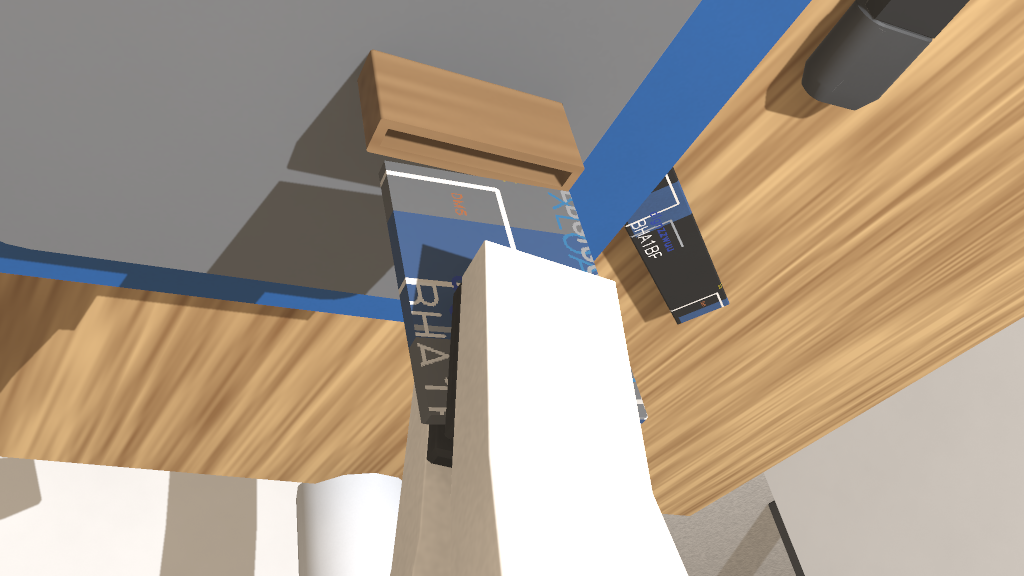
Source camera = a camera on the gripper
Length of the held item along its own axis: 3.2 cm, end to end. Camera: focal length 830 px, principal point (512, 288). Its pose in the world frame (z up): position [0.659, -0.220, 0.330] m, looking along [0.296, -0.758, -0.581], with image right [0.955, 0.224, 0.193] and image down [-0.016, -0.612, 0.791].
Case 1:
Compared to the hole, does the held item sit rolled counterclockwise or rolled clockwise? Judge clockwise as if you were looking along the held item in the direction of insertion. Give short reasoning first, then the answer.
Across its leading end, its midline runs from (381, 165) to (565, 196)
Matched to the hole, that would run from (382, 162) to (563, 198)
So it's rolled about 2° counterclockwise
Answer: Counterclockwise
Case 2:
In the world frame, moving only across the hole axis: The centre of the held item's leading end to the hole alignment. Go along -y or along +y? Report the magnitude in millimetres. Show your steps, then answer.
Move right ≈ 0.9 mm, along [0.93, 0.36, 0.00]
Move farther from the camera ≈ -0.3 mm, along [0.36, -0.93, 0.00]
y: 0.9 × 0.36 + -0.3 × -0.93 = 0.6 mm
Answer: +y, 0.6 mm
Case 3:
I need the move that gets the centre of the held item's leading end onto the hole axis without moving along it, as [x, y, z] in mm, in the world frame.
[0.7, 0.6, 0.0]
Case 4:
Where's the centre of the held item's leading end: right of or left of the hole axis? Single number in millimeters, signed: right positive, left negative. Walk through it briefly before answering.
Leading end at (478, 181), hole at (480, 159)
Gap along the axis ≈ 3.1 mm
Pushed straight in, it lands at (473, 163)
Its miss has a component of 7.5 px left
Scale that way ≈ 8.33 px/mm
Offset = 7.5 / 8.33 = 0.9 mm
Answer: -0.9
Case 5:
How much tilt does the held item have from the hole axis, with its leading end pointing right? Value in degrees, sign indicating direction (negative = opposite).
-1
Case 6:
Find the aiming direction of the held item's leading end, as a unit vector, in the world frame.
[-0.02, 0.01, -1.00]
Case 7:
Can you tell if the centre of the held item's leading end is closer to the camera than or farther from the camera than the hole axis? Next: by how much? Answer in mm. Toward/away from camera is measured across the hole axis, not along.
Farther, 0.3 mm
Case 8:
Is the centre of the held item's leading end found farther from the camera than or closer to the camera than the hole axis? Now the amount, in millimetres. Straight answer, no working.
Farther, 0.3 mm
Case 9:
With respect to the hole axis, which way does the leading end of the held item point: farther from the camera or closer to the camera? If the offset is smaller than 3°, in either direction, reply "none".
none
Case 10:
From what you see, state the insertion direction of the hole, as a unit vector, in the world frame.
[0.00, 0.00, -1.00]
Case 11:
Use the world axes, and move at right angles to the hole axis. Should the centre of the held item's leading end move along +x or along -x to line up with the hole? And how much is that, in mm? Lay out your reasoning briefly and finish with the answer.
Move right ≈ 0.9 mm, along [0.93, 0.36, 0.00]
Move farther from the camera ≈ -0.3 mm, along [0.36, -0.93, 0.00]
x: 0.9 × 0.93 + -0.3 × 0.36 = 0.7 mm
Answer: +x, 0.7 mm
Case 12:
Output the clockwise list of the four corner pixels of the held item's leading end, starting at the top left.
(384, 159), (569, 190), (561, 201), (378, 172)
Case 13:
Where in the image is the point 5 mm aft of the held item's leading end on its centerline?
(486, 213)
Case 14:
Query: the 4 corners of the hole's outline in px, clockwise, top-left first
(388, 128), (572, 172), (561, 187), (379, 145)
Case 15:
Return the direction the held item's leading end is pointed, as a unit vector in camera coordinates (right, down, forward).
[-0.21, -0.79, 0.57]
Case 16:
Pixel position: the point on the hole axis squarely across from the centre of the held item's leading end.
(485, 178)
